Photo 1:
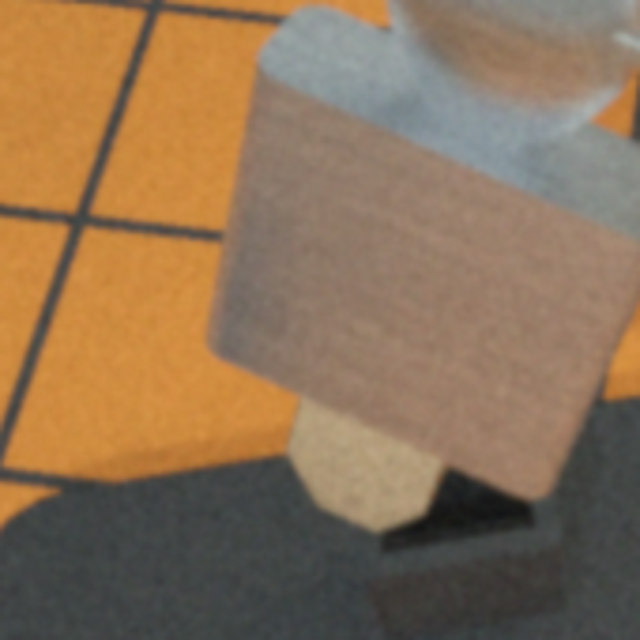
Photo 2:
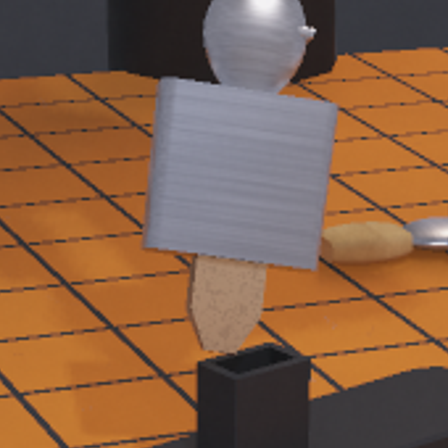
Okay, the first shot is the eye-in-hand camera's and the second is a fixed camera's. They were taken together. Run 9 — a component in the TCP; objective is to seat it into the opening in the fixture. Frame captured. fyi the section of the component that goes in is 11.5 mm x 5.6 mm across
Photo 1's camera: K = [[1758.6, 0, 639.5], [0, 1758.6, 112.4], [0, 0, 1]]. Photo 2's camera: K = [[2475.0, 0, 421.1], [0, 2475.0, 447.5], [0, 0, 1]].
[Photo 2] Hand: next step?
Tilt the component's upper end 6° left and 23° to the near side, pivoting on its tip. Twist it 30° counterclockwise, as seen from its upper end. Move the component 6 mm right and 5 mm to the far side. Then slide it straight in.
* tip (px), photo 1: (353, 507)
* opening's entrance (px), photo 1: (454, 501)
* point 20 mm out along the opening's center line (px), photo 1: (433, 400)
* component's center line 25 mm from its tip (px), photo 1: (421, 295)
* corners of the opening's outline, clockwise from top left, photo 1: (373, 475), (524, 450), (536, 527), (381, 553)
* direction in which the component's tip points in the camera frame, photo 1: [-0.29, 0.74, 0.61]
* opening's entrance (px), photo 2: (254, 360)
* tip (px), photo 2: (218, 352)
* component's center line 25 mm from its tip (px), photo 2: (236, 198)
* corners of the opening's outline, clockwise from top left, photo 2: (211, 362), (269, 346), (296, 357), (237, 374)
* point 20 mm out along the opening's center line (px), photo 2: (255, 243)
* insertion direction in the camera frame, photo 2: [-0.04, 0.92, 0.38]
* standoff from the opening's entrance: 3 mm
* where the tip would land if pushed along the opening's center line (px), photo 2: (218, 371)
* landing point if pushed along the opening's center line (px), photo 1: (358, 521)
